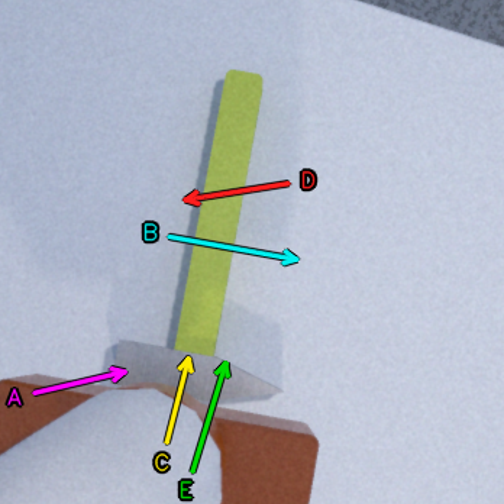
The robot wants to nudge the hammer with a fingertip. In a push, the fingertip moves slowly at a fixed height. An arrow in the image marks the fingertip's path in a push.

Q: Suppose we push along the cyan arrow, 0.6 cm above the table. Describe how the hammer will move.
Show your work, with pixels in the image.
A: The push goes from (169, 236) to (296, 259).
In the image, it goes mostly right.
The center of mass is at (188, 356).
The push's line passes above the center of mass.
Pushing right, above the center of mass, turns it clockwise.
Answer: It slides, and turns clockwise by about 45° (seen from above).
